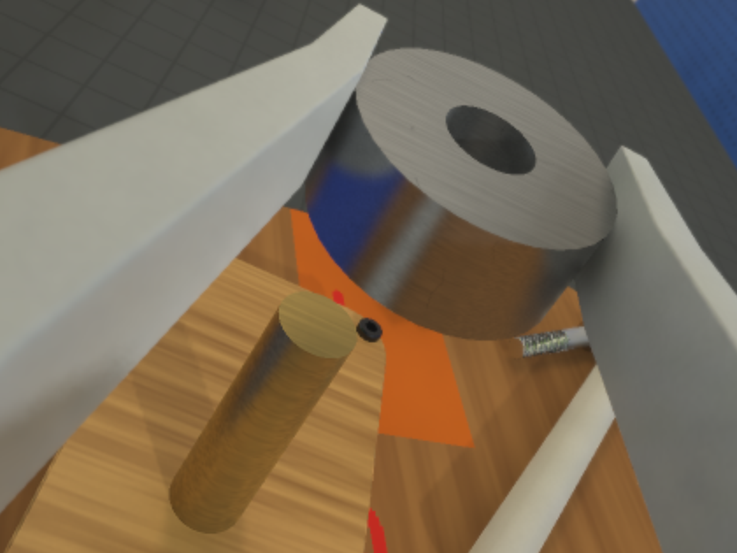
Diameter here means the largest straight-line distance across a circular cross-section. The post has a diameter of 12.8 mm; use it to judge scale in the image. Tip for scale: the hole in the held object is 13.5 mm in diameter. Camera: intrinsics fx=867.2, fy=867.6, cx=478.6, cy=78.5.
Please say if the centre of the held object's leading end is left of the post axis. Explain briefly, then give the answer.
Bottom at (434, 228), post at (318, 323)
Gap along the axis ≈ 23.9 mm
Pushed straight on, it lands at (355, 345)
Its miss has a component of 42.8 px right
Scale that way ≈ 6.71 px/mm
Offset = 42.8 / 6.71 = 6.4 mm
=> No

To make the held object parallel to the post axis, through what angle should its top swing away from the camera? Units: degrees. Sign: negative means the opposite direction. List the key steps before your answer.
Bottom at (434, 228)
10 mm back along its center line: (467, 176)
If it were straight, that would be at (470, 174)
The difference has a component of 3.1 px closer to the camera
At about 3.25 px/mm, that's 3.1 / 3.25 = 1.0 mm
Its top leans asin(1.0 / 10) = 6° that way, so its bottom points farther from the camera
=> +6

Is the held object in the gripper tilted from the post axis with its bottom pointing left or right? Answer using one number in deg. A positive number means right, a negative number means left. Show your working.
Bottom at (434, 228)
10 mm back along its center line: (467, 176)
If it were straight, that would be at (470, 174)
The difference has a component of 1.6 px left
At about 7.4 px/mm, that's 1.6 / 7.4 = 0.2 mm
Its top leans asin(0.2 / 10) = 1° that way, so its bottom points right
=> +1
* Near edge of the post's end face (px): (301, 348)
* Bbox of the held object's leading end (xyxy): [305, 135, 553, 341]
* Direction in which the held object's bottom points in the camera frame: [-0.47, 0.77, 0.43]
